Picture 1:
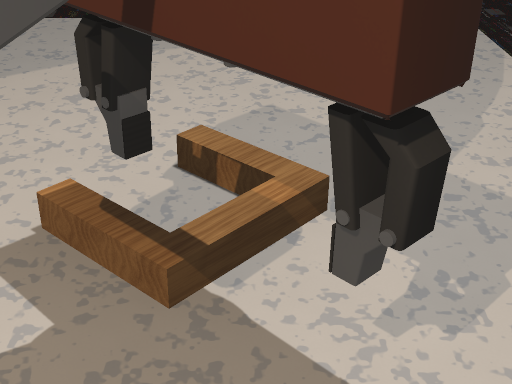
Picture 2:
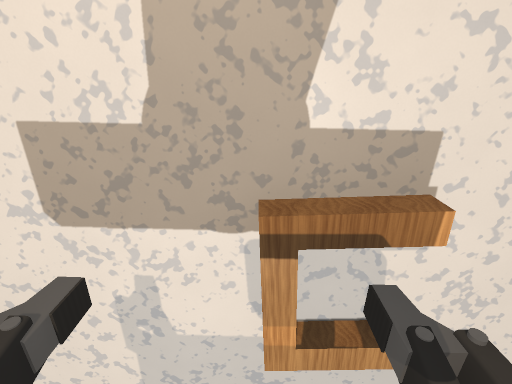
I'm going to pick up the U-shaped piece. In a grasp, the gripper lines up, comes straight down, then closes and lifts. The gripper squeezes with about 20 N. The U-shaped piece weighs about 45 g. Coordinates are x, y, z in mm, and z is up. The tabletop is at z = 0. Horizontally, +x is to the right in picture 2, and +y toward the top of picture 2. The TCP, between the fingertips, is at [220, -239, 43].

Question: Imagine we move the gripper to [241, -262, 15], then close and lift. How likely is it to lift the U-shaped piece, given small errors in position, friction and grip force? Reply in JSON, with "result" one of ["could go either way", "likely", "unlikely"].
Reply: {"result": "likely"}
